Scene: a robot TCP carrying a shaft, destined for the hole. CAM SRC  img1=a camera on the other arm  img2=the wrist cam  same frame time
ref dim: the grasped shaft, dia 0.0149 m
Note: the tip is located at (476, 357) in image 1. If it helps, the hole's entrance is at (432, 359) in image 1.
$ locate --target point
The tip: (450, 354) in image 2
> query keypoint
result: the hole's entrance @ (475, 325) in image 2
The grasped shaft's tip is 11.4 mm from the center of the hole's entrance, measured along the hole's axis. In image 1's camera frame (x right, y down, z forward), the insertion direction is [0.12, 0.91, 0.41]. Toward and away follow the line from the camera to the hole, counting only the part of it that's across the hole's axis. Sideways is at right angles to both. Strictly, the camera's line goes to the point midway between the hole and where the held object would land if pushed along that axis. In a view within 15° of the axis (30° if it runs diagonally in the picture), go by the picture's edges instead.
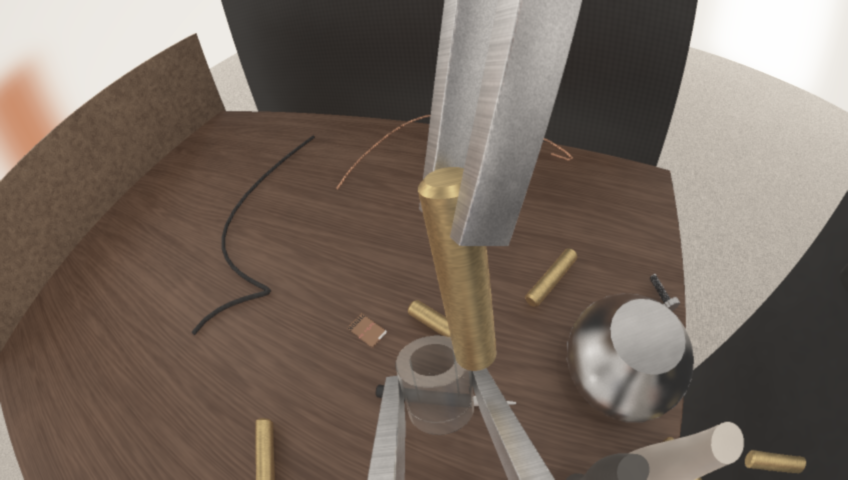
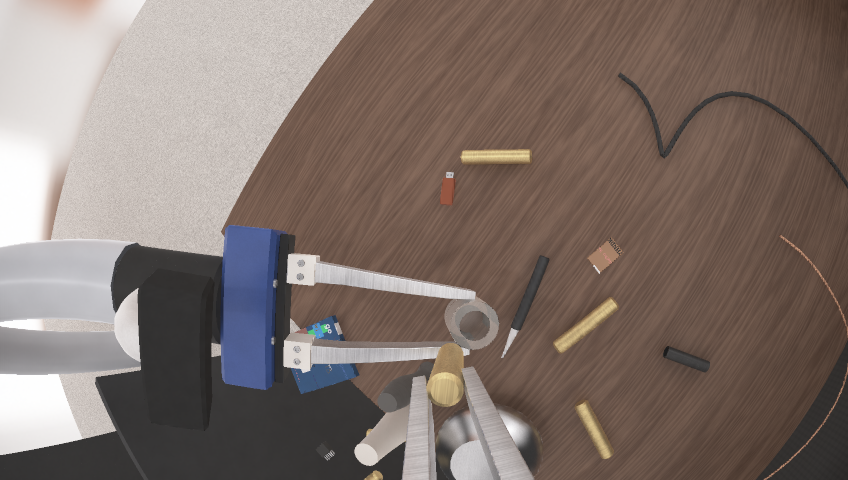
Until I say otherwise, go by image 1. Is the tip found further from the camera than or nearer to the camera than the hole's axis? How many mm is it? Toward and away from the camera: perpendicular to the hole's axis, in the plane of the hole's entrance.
14 mm nearer
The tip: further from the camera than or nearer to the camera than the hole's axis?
nearer
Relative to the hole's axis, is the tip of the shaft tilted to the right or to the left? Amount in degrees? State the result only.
3° right
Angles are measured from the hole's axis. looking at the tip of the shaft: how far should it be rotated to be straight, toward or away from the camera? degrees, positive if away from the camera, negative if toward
-9°
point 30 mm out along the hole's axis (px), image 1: (422, 301)
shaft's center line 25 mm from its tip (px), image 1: (469, 311)
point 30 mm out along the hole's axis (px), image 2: (485, 337)
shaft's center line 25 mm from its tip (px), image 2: (449, 364)
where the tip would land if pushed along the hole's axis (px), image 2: (448, 349)
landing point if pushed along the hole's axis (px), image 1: (477, 377)
